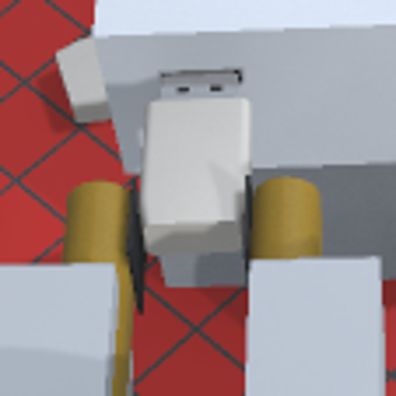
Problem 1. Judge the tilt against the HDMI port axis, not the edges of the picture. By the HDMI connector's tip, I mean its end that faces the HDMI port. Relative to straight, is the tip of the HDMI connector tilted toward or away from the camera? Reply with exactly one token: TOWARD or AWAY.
AWAY
